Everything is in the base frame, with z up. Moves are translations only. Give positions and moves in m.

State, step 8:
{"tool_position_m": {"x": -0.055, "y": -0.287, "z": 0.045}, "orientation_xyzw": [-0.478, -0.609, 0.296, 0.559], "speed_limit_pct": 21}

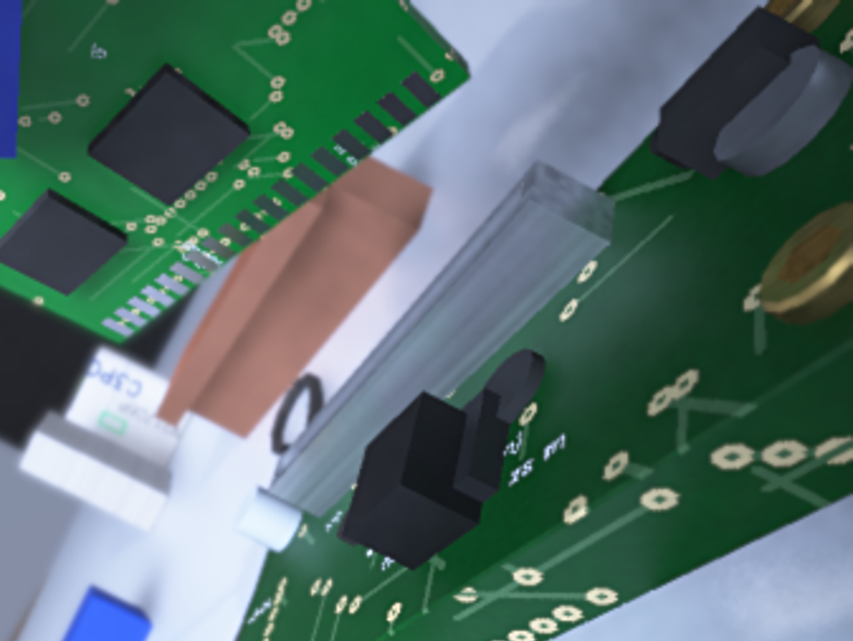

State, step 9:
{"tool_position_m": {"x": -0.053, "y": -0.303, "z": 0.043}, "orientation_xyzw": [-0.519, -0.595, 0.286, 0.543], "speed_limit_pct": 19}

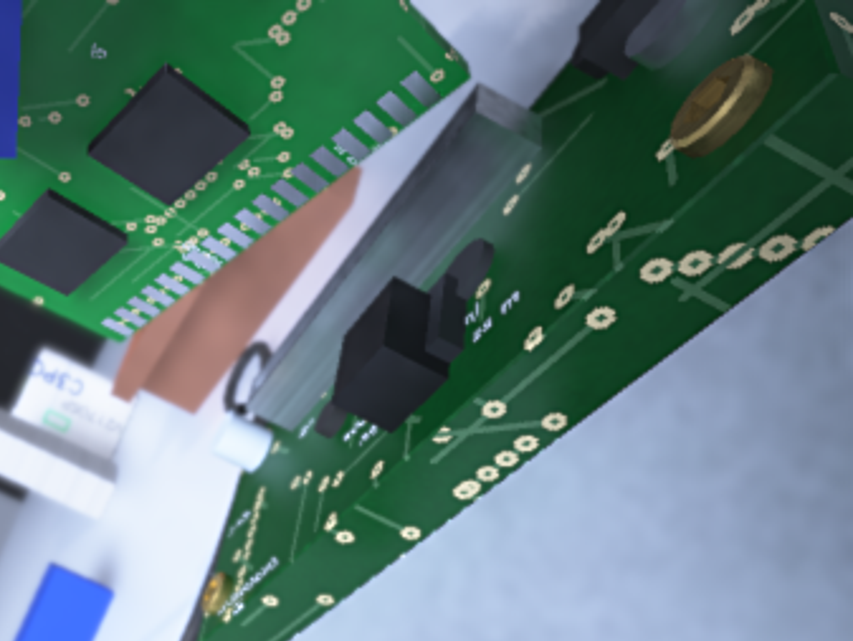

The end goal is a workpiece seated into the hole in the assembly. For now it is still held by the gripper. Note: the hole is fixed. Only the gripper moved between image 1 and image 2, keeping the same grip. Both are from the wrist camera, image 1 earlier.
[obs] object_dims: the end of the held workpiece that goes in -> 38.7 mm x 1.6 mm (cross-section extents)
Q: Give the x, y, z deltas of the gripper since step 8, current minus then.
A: {"x": 0.002, "y": -0.016, "z": -0.002}
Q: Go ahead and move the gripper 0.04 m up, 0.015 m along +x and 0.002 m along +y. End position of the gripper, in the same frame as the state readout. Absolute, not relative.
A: {"x": -0.038, "y": -0.301, "z": 0.083}
